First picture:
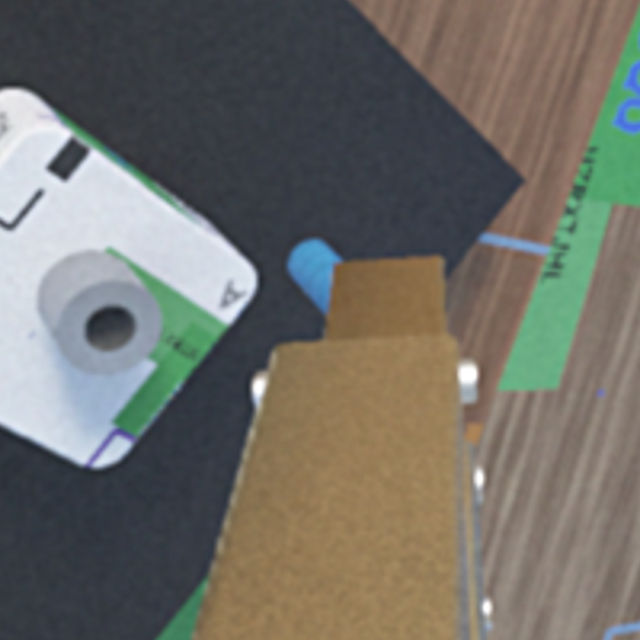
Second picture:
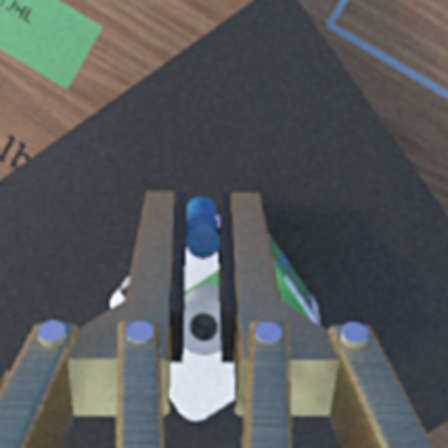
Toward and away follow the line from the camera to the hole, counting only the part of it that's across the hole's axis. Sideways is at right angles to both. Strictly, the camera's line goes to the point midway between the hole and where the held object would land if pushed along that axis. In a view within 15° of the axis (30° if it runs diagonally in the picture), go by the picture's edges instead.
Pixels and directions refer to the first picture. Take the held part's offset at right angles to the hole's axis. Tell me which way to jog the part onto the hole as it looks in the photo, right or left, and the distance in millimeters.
Left, 29.3 millimeters

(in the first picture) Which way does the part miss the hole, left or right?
right

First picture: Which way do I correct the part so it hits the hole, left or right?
left
